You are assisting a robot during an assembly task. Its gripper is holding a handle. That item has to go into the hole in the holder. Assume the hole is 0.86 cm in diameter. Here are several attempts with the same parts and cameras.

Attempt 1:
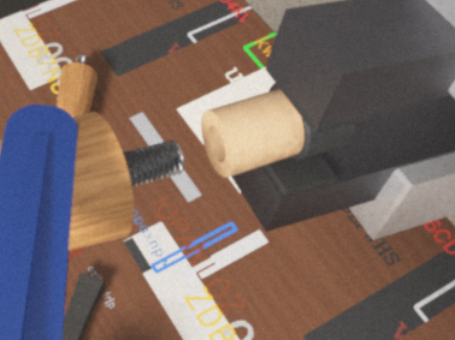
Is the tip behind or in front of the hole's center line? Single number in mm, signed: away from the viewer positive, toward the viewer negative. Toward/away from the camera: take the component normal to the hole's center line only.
-0.1
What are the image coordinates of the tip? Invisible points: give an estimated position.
[176, 156]
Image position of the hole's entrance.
[216, 144]
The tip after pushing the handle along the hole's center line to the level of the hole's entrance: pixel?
[216, 143]

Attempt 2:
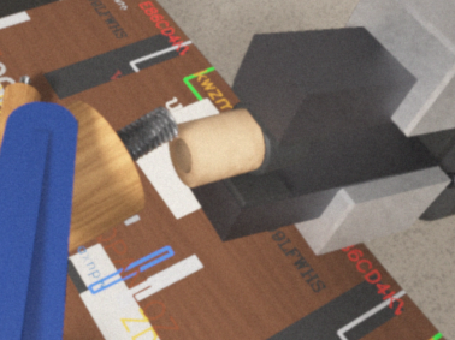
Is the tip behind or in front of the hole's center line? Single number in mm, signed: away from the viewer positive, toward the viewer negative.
-10.0
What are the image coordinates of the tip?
[168, 121]
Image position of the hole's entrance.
[183, 155]
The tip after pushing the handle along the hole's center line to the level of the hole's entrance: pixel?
[193, 115]

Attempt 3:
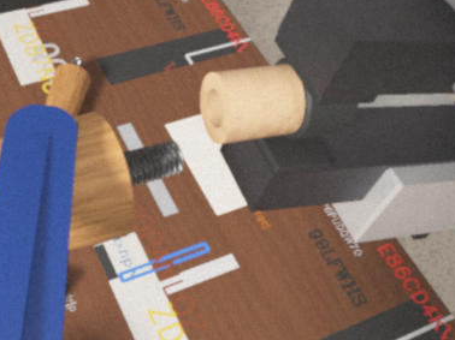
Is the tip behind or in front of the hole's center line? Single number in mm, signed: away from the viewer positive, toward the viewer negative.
3.3
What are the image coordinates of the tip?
[176, 156]
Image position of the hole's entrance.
[214, 108]
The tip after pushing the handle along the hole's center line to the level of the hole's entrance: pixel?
[214, 150]

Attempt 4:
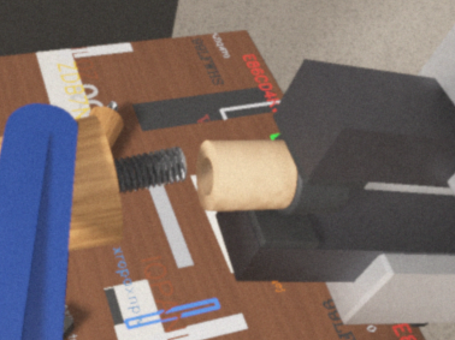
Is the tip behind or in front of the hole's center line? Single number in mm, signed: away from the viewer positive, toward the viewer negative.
-3.6
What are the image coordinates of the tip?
[181, 163]
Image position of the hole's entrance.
[207, 176]
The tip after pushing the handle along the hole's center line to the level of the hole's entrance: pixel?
[212, 163]

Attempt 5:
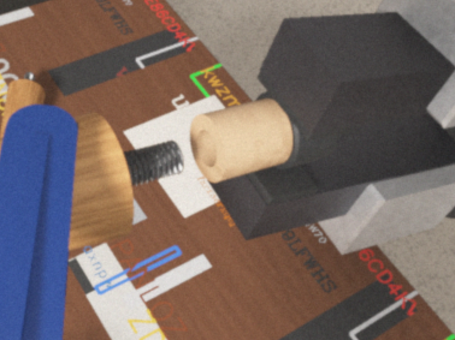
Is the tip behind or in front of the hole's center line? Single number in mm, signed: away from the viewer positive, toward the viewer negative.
0.0
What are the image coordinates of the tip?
[176, 156]
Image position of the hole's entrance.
[206, 148]
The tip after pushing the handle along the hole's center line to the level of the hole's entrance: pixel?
[206, 148]

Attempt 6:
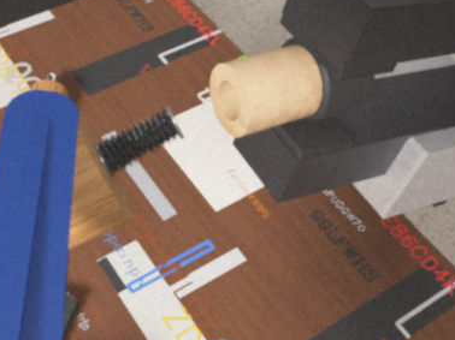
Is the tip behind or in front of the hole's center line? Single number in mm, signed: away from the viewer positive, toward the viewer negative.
-1.0
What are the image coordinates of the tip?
[175, 121]
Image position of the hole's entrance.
[228, 100]
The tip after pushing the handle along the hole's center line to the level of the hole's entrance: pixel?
[232, 105]

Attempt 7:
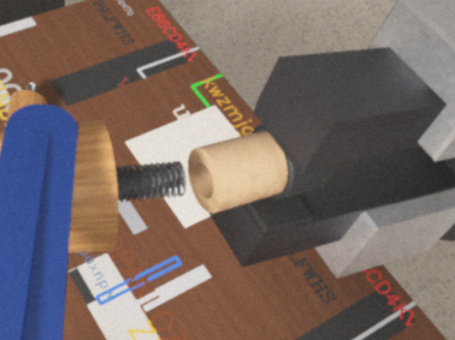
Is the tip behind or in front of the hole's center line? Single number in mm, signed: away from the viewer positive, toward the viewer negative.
-8.2
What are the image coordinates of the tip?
[180, 178]
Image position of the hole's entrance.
[204, 180]
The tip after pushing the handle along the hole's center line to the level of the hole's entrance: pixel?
[217, 168]

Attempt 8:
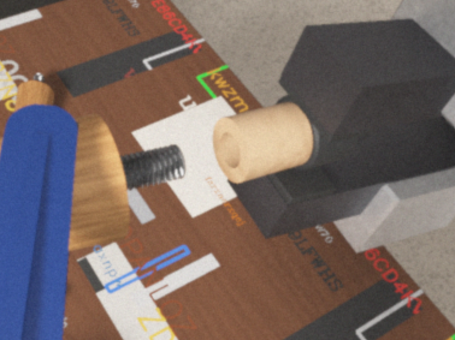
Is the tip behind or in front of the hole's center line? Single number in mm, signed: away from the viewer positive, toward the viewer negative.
-4.7
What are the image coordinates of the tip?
[178, 161]
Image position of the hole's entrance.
[230, 150]
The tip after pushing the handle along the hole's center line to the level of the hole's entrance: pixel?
[239, 144]
